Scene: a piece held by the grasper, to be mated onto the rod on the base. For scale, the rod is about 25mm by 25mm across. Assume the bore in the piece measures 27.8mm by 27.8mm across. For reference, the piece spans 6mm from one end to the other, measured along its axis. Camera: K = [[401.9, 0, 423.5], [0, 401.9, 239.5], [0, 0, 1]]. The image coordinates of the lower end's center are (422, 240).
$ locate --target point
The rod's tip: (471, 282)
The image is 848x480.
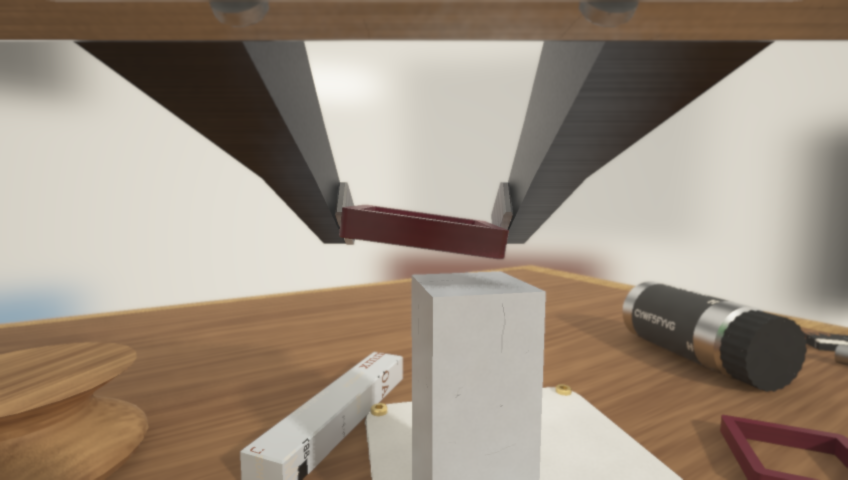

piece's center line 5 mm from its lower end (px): (425, 219)
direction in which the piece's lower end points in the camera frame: [-0.14, 0.98, 0.11]
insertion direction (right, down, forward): [0.00, 0.99, 0.10]
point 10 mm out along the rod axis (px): (472, 240)
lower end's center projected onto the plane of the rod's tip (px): (422, 280)
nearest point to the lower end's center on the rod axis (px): (472, 241)

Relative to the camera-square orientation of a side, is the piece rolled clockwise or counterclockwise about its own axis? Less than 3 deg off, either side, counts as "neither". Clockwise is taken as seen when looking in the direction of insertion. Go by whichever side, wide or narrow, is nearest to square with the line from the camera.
neither

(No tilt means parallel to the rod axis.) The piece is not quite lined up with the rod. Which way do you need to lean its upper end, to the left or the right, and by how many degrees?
To the left, 8°

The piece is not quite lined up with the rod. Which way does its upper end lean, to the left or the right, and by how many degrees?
To the right, 8°

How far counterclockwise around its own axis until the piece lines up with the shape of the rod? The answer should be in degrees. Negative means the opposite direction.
12

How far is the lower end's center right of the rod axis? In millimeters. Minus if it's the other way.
-12.1
